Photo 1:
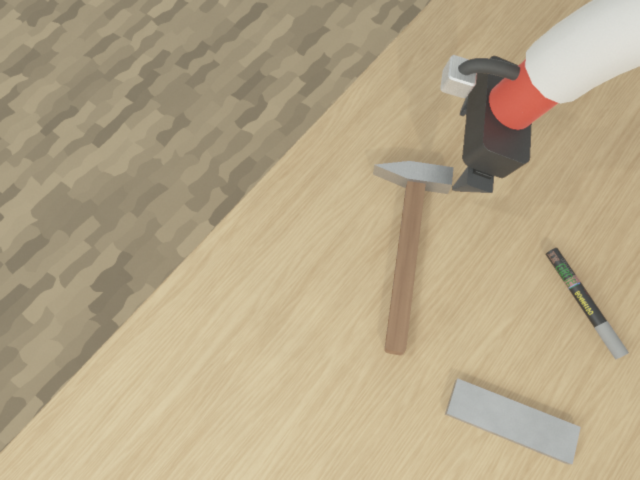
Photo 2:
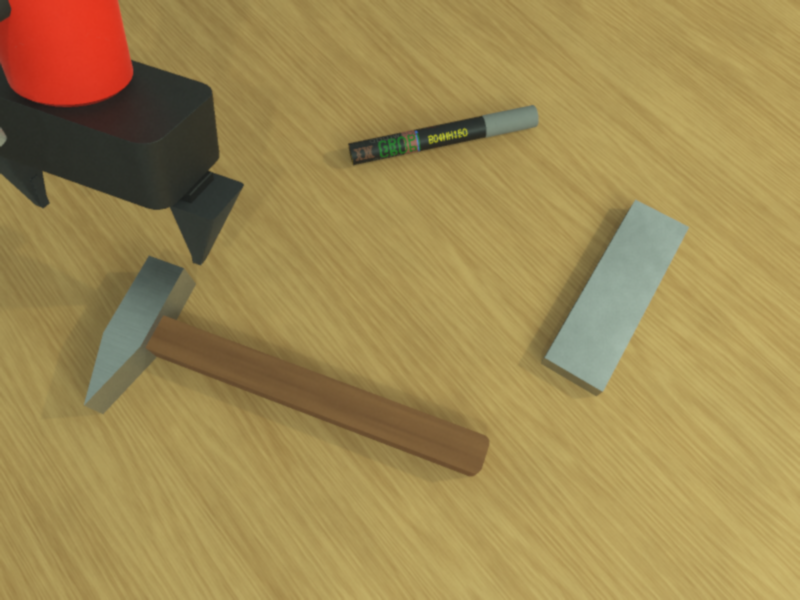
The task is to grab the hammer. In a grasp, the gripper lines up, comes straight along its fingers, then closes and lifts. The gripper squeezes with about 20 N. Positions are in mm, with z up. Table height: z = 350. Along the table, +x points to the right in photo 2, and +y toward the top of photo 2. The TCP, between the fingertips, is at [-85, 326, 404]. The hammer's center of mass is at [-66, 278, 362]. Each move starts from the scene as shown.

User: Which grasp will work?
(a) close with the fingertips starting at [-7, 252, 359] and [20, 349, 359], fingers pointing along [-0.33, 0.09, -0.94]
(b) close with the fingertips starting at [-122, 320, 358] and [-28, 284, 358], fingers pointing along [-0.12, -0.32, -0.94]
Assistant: (b)
